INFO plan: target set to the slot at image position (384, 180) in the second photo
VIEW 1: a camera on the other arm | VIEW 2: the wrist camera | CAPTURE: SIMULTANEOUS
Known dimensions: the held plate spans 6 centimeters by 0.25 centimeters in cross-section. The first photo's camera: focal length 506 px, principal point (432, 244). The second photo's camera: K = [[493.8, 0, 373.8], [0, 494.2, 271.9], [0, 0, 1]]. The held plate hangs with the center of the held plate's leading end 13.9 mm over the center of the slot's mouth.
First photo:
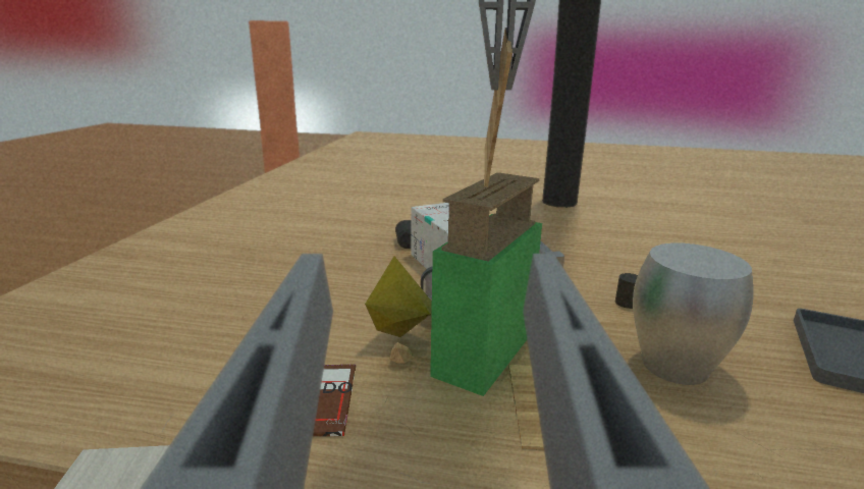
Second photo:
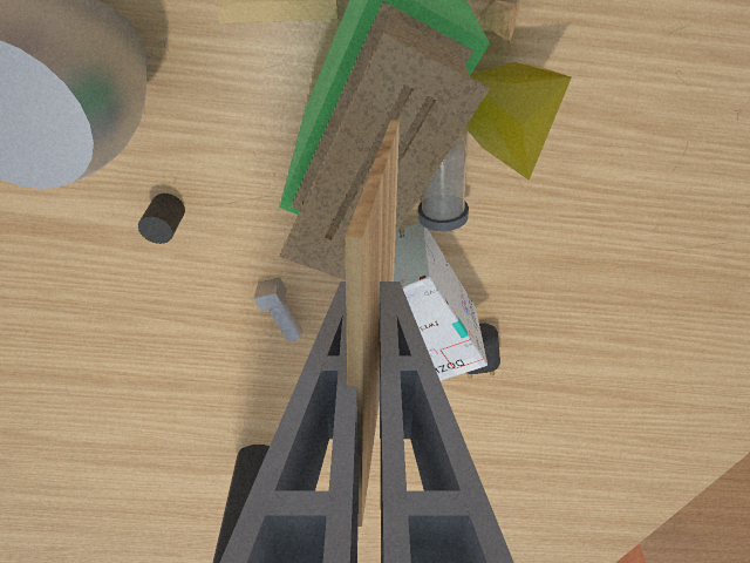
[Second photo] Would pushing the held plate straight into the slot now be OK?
Not yet. Swing the held plate's tail end 5 degrees right and 14 degrees farther from the camera, pivoting on its leading end. Twist it 26 degrees clockwise, as seen from its tail end. Move the held plate 0.20 cm left and 0.57 cm closer to the camera. Then slide it straight in.
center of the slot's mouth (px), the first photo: (488, 187)
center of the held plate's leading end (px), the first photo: (486, 165)
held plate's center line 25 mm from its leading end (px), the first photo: (492, 131)
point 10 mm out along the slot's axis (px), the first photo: (489, 173)
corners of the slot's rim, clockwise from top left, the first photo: (466, 197), (503, 178), (507, 179), (470, 198)
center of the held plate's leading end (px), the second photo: (392, 219)
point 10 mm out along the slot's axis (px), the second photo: (385, 197)
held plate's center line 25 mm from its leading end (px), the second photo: (385, 254)
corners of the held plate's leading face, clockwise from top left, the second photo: (390, 120), (399, 120), (393, 302), (385, 302)
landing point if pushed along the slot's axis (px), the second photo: (391, 195)
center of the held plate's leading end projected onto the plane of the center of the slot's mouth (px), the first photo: (485, 185)
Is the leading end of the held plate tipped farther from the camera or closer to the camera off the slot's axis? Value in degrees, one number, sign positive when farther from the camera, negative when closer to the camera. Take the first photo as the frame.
+14
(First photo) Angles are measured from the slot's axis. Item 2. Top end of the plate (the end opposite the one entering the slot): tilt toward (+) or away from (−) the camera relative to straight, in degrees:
14°
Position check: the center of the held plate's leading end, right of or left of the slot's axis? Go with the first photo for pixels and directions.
left
